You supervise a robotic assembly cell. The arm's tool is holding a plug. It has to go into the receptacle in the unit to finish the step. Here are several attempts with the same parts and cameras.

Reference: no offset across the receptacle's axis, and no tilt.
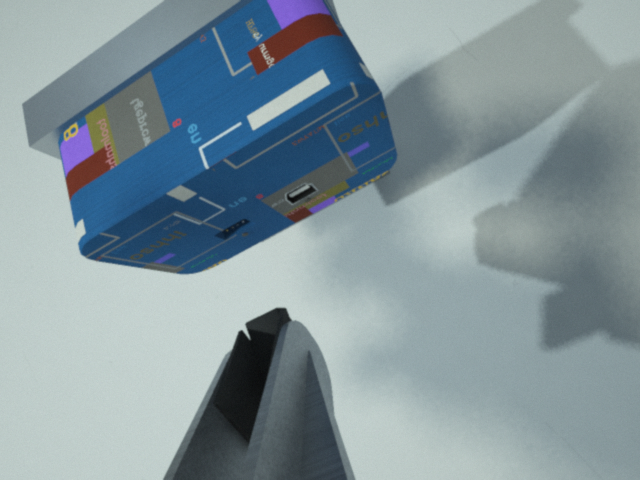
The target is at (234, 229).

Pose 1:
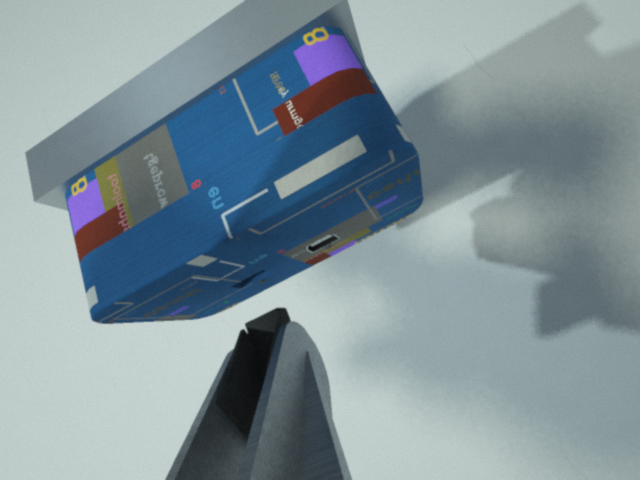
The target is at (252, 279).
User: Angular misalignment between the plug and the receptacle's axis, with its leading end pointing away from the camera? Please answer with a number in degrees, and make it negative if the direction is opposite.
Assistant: 0.0

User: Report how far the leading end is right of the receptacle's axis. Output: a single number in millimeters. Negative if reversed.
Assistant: 0.1

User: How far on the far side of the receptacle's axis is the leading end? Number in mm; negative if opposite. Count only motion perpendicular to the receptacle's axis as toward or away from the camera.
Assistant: 0.0

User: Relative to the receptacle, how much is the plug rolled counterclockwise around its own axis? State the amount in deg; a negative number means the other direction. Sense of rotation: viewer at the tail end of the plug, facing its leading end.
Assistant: 0.0
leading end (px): (265, 315)
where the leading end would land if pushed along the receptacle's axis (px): (252, 279)

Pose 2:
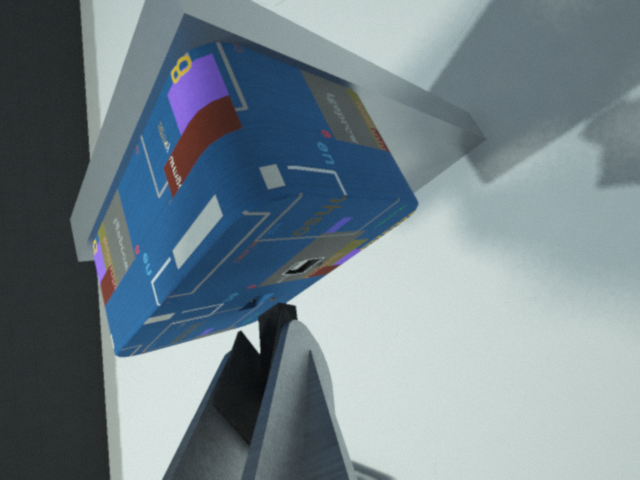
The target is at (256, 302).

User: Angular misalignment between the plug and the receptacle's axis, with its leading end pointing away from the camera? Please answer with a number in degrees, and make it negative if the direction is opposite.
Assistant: 13.0

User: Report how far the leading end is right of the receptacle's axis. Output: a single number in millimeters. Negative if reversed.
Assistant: 4.8

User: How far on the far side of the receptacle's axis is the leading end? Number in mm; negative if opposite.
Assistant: -1.0

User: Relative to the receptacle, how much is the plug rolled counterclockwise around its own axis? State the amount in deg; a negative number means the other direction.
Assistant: -3.0
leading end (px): (276, 310)
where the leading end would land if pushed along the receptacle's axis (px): (271, 295)

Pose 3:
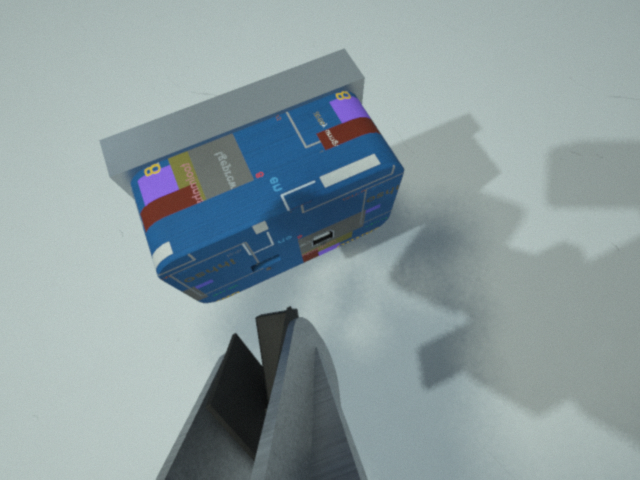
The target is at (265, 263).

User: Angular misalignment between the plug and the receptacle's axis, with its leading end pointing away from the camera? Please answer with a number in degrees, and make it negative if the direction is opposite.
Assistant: -17.0

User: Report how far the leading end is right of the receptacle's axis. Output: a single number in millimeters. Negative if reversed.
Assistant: -2.8

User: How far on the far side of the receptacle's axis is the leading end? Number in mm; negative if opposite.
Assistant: -26.8

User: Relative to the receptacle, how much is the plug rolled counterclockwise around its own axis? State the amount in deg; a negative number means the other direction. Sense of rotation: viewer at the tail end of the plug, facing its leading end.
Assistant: 7.2
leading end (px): (276, 312)
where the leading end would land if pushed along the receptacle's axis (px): (245, 238)

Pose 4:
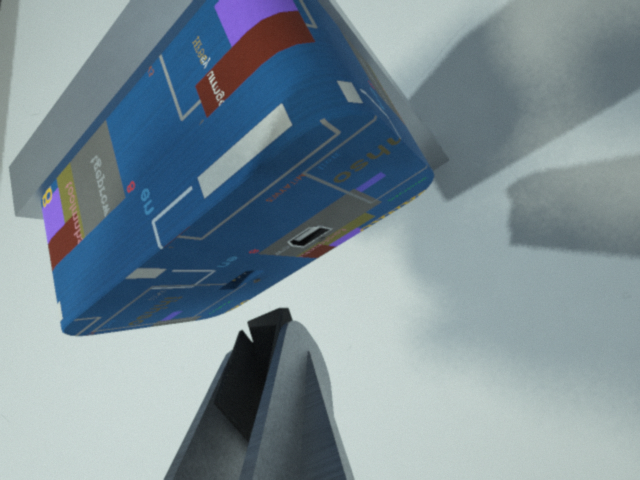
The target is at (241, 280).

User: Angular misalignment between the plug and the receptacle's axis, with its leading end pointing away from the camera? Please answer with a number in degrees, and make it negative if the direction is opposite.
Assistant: -2.3

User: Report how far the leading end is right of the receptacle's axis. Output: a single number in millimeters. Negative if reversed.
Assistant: 3.7

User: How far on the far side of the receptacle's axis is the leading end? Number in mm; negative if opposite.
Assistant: 9.7

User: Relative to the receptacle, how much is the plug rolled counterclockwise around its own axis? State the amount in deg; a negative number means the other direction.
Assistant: -14.3
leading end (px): (267, 314)
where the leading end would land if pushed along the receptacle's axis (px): (257, 284)

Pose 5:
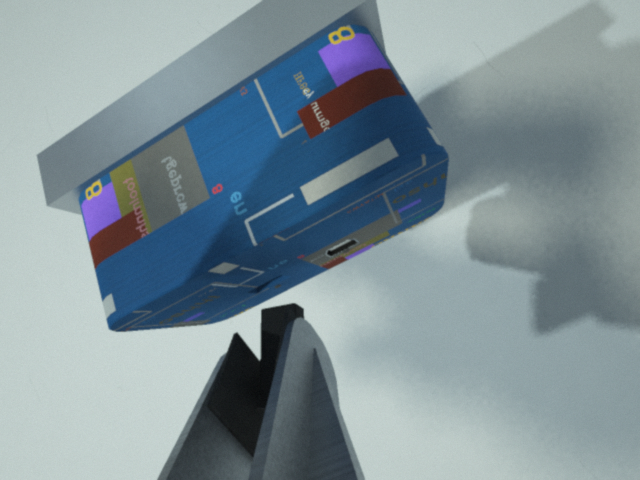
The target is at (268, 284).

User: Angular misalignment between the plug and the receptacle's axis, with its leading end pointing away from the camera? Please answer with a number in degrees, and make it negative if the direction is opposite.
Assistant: 9.3

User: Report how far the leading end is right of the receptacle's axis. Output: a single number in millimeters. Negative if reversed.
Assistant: 1.2

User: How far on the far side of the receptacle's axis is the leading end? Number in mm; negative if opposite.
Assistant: 3.1

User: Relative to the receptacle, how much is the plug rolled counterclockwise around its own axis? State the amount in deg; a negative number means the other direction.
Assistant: 0.0
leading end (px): (282, 308)
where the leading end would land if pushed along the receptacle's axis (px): (273, 285)

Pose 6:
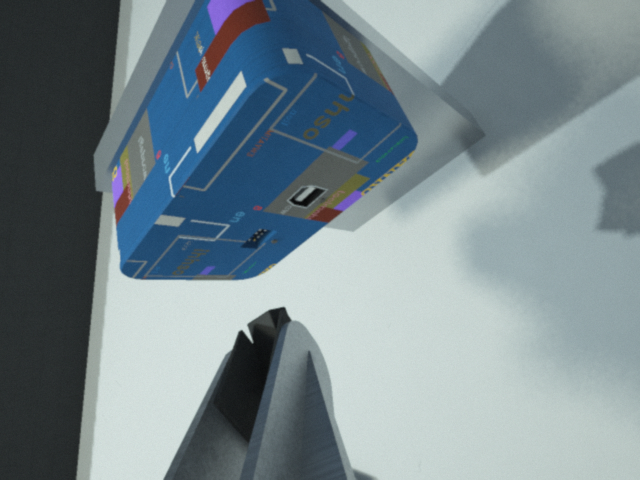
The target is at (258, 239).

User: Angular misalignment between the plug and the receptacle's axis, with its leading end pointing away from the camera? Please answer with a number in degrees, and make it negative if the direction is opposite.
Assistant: -4.8

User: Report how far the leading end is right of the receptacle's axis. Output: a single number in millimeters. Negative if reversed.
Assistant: -3.7

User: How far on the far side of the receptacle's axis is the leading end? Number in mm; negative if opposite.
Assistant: 0.8

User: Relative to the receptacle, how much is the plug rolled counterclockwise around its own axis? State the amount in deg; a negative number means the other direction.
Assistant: -2.0
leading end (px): (265, 315)
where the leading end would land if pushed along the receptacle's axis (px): (247, 243)

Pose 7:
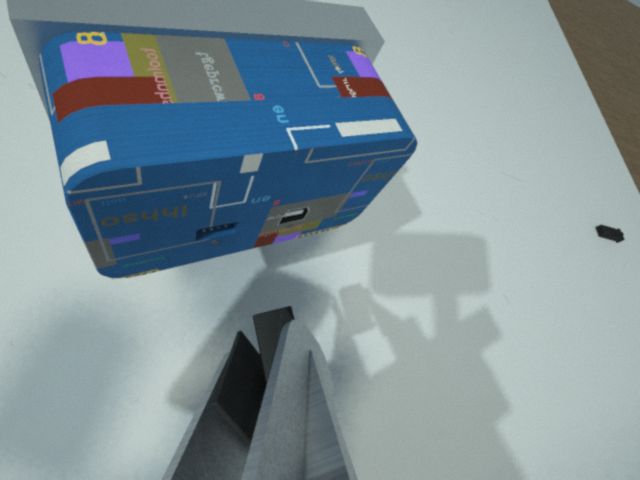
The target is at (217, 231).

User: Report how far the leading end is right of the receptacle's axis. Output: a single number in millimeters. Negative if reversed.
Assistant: 6.7

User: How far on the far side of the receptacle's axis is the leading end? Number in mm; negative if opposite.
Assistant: 11.4

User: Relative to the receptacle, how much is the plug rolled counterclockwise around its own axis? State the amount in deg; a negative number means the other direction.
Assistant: 16.1
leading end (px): (272, 312)
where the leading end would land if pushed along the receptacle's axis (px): (245, 238)
